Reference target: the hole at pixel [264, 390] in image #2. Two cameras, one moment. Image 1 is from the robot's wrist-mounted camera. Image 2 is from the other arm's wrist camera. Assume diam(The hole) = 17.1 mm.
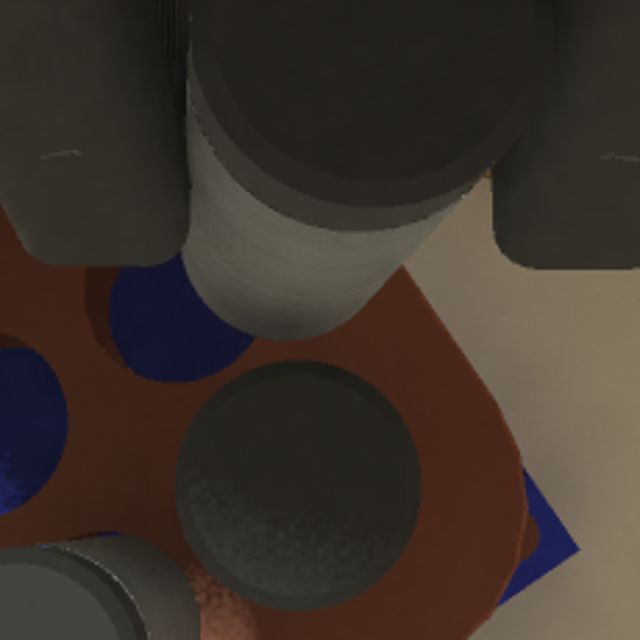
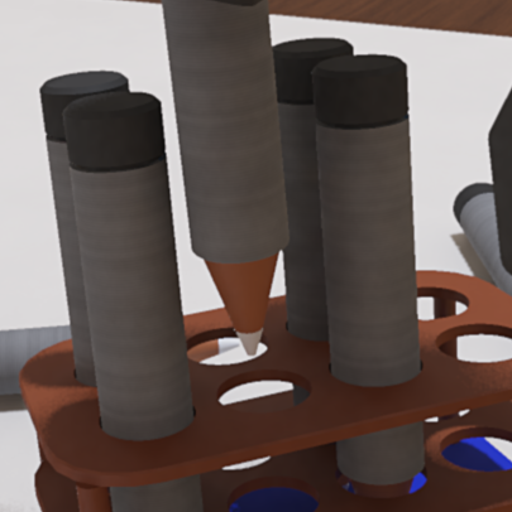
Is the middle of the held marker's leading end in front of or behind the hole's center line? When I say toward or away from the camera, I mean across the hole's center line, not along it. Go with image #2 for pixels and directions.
In front

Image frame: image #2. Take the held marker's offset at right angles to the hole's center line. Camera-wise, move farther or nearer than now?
Farther

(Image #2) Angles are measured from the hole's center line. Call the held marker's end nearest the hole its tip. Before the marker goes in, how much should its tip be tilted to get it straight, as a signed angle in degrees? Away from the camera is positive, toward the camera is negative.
-4°

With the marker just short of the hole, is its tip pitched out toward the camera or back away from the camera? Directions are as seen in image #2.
Back away from the camera

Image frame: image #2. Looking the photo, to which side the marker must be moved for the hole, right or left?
Right
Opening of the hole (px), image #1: (175, 288)
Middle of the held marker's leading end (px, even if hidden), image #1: (272, 265)
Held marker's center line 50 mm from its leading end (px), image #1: (308, 180)
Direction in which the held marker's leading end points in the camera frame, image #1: [-0.05, 0.19, 0.98]
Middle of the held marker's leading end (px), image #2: (251, 354)
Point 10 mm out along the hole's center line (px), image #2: (259, 339)
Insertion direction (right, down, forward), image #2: [0.10, 0.95, 0.28]
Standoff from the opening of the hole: 11.5 mm
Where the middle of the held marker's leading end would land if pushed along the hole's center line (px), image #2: (256, 414)
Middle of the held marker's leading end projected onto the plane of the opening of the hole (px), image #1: (276, 278)

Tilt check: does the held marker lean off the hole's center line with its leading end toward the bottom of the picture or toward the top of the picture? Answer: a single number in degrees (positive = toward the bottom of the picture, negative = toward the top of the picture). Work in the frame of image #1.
0
